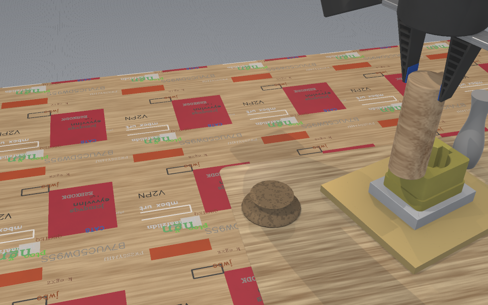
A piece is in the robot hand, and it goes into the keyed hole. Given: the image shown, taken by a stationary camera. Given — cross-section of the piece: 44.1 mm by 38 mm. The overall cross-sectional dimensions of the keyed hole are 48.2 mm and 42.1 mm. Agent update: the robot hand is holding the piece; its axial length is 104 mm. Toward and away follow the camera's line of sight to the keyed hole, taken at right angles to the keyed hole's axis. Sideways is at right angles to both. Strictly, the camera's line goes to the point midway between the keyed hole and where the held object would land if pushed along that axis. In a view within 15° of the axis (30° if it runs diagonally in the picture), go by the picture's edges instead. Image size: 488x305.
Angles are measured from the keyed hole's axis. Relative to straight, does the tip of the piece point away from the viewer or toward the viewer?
toward

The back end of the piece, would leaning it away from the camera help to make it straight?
No

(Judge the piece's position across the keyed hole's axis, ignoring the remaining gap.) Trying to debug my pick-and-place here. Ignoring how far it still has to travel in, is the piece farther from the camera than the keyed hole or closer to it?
Closer

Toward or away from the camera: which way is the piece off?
Toward the camera

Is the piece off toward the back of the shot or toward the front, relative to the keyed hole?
Toward the front

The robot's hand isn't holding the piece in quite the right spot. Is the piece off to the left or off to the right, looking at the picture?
It's off to the left.

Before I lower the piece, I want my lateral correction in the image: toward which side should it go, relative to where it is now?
The right.

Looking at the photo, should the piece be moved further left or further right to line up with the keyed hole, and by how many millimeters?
Further right, 20 mm
